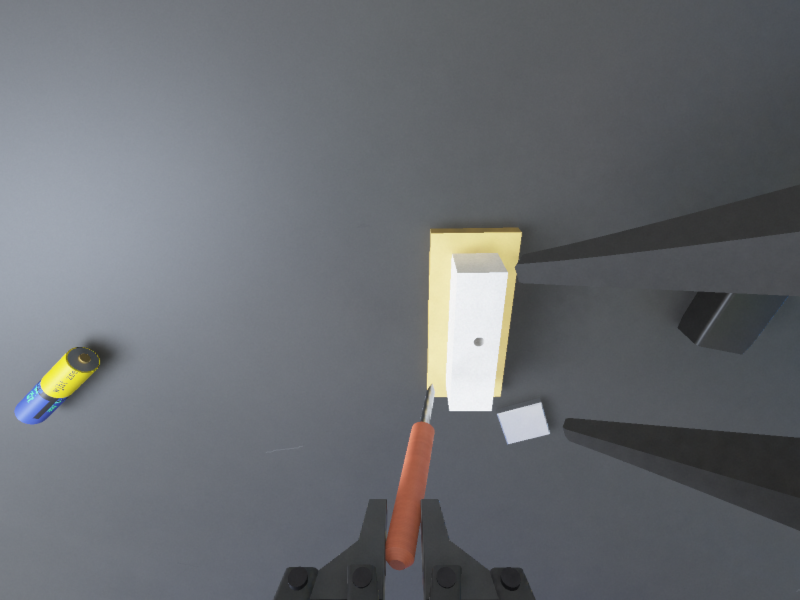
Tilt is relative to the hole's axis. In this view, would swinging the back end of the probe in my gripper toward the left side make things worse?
Yes
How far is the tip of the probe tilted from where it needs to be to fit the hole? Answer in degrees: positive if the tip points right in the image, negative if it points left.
+10°
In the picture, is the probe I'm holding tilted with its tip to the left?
No
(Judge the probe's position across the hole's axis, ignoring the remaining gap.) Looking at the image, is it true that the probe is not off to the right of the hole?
Yes
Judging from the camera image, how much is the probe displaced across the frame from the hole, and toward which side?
21.7 mm toward the left
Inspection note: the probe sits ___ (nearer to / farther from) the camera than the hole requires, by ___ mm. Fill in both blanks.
Farther from, 13.4 mm
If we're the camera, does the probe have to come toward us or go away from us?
toward us
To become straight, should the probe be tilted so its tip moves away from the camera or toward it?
It should be tilted so its tip moves toward the camera.
